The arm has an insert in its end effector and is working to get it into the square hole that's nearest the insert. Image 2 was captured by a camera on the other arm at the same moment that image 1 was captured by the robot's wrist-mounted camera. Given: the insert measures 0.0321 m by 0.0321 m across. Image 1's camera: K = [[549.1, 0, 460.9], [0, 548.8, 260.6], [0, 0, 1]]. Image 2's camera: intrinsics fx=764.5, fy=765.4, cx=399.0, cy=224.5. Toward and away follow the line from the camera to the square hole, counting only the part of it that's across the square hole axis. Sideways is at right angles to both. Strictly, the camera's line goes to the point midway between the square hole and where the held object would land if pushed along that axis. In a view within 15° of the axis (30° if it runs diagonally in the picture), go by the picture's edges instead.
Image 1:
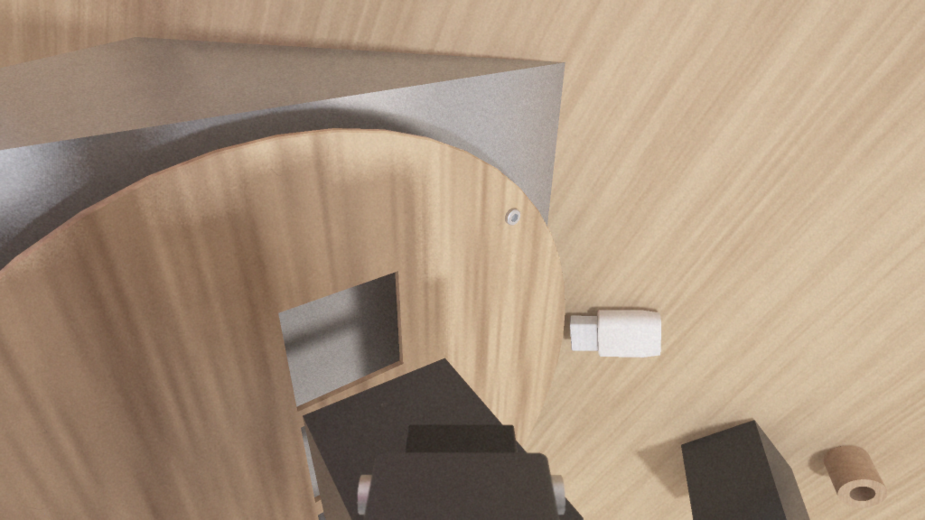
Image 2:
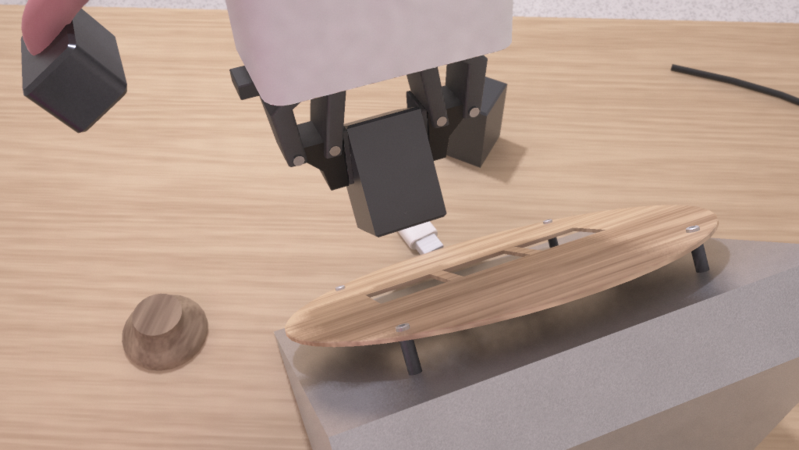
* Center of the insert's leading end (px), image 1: [381, 433]
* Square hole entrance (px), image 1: [348, 341]
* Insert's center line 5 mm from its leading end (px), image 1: [391, 449]
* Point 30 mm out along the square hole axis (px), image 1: [407, 411]
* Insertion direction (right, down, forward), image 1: [-0.59, -0.43, 0.68]
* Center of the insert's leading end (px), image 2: [401, 223]
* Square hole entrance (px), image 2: [406, 288]
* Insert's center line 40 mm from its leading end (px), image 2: [377, 134]
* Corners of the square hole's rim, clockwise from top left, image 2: [365, 295], [430, 274], [451, 280], [380, 303]
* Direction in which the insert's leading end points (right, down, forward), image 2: [0.25, 0.95, 0.18]
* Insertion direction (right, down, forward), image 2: [0.27, 0.96, 0.09]
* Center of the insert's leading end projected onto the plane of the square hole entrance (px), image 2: [419, 286]
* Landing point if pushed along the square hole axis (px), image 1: [327, 362]
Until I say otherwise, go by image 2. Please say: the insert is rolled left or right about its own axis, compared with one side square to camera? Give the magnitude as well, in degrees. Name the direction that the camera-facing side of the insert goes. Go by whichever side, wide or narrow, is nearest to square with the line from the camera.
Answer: Right, 14.6 degrees
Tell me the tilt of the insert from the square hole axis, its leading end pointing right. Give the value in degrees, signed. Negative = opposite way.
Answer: -0.9
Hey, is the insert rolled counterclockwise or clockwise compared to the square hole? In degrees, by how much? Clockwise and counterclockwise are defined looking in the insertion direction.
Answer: Counterclockwise, 1.1 degrees
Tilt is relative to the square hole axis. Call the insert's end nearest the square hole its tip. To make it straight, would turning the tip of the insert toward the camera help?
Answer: Yes
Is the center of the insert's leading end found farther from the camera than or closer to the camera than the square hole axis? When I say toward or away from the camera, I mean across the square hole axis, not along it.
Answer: Closer
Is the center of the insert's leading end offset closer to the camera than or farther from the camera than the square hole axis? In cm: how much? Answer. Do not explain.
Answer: Closer, 0.5 cm
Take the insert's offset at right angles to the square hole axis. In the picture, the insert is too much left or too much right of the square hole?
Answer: Too much right
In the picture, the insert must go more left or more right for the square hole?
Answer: More left
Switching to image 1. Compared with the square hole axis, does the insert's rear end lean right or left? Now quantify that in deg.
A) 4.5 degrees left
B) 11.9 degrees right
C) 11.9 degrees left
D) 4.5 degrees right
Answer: A
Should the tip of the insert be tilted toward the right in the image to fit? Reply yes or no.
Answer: no
